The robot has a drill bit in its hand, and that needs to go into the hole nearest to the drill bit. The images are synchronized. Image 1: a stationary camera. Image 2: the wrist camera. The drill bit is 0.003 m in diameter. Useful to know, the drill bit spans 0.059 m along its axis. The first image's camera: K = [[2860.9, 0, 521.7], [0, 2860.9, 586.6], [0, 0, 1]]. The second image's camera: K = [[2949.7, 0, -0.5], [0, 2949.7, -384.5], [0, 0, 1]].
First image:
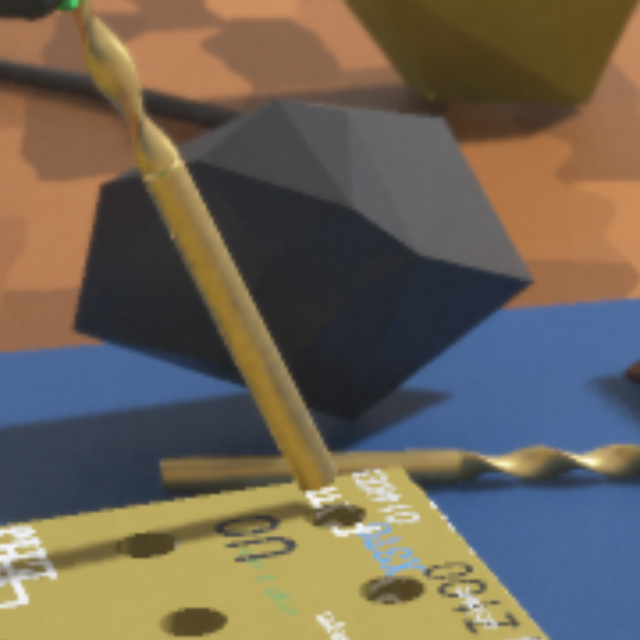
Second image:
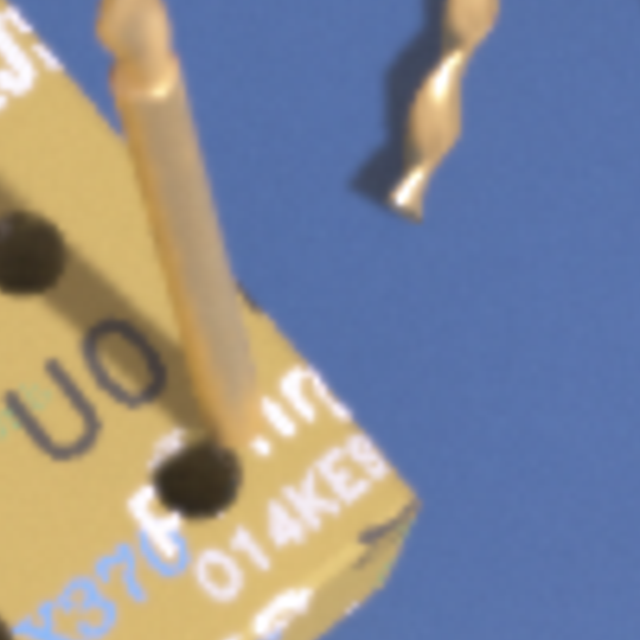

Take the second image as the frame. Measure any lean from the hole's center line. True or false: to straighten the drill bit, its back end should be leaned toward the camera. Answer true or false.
true
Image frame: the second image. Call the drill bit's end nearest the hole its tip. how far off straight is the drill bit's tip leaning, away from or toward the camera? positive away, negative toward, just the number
-15°
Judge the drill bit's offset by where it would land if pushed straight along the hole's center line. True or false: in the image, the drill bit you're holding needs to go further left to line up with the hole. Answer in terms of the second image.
True
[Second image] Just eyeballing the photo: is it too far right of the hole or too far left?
It's too far right.
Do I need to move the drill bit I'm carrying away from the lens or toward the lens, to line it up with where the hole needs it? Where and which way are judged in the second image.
I need to move it toward the lens.
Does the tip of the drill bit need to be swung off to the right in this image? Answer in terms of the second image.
No.
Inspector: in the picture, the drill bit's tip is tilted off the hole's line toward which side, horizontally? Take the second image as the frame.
Right
